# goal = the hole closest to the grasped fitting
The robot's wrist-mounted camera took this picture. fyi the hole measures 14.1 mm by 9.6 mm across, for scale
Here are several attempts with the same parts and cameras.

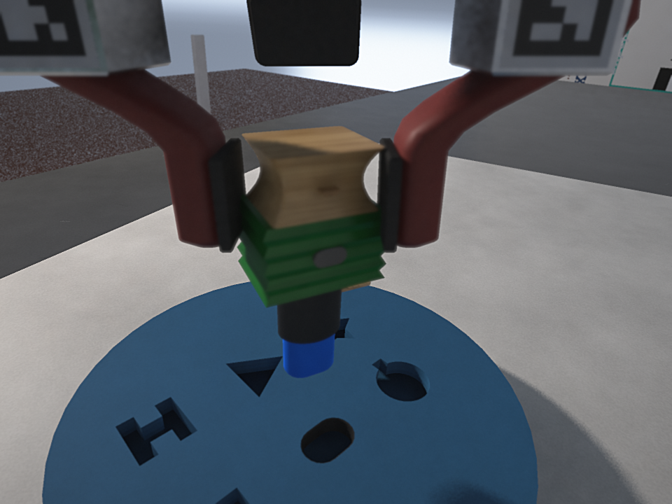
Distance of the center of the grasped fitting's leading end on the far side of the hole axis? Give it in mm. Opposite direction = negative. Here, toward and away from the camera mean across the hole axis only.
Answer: 5.8

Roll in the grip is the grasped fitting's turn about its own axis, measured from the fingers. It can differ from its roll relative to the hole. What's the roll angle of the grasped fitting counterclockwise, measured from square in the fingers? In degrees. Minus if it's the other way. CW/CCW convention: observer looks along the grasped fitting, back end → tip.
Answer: 27

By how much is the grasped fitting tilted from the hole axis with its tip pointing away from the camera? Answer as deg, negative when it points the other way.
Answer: 0

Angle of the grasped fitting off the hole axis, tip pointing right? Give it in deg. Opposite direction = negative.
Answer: 1
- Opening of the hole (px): (328, 439)
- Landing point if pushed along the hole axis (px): (307, 419)
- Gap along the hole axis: 19.5 mm

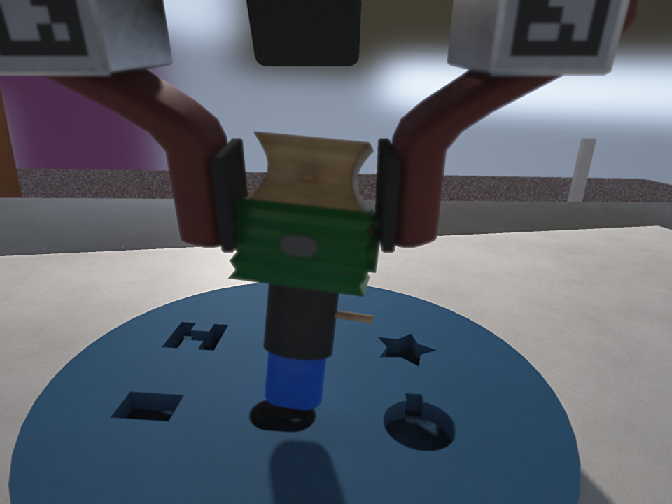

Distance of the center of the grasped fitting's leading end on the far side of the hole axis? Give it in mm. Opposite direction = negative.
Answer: -1.8

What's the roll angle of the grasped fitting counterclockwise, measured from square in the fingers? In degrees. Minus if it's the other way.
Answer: -8

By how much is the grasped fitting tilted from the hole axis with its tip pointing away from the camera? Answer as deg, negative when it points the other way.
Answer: -10

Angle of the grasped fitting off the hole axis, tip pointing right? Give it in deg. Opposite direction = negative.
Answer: -5
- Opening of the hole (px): (282, 414)
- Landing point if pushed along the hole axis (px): (292, 420)
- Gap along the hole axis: 5.5 mm

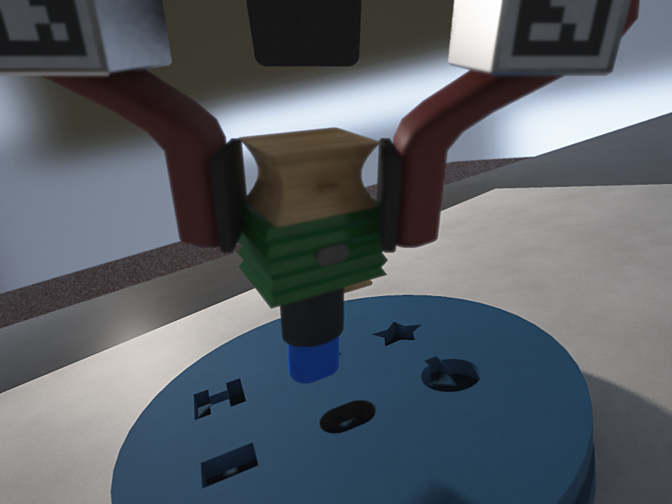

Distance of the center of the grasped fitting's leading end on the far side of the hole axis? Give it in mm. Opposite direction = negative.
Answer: -1.4

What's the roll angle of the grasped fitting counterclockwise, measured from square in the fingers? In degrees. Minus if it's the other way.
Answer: 29

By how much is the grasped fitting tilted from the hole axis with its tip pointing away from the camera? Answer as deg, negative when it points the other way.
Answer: 12

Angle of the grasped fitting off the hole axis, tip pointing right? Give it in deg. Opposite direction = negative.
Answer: -10
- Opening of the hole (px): (347, 416)
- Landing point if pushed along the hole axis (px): (328, 424)
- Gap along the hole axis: 15.7 mm

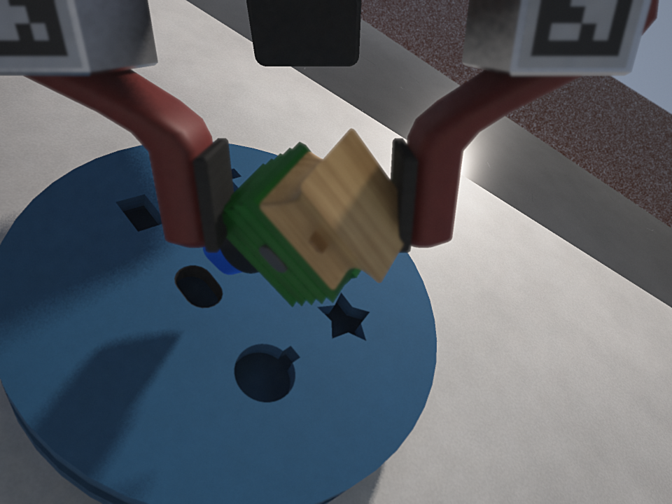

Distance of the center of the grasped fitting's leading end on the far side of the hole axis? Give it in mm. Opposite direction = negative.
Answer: 2.7

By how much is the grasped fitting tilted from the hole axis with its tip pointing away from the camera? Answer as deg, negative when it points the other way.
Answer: 25

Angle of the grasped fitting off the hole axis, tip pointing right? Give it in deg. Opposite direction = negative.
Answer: -21
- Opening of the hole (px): (198, 286)
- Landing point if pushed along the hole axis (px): (214, 281)
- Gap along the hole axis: 12.2 mm
